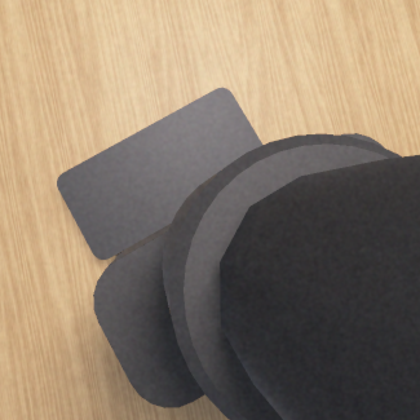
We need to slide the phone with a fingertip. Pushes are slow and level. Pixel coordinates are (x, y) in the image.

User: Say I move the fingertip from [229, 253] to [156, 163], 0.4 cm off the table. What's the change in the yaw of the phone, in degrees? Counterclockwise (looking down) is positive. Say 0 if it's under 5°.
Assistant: 0

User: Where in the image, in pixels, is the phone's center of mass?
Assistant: [163, 172]

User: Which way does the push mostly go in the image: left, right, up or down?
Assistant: up
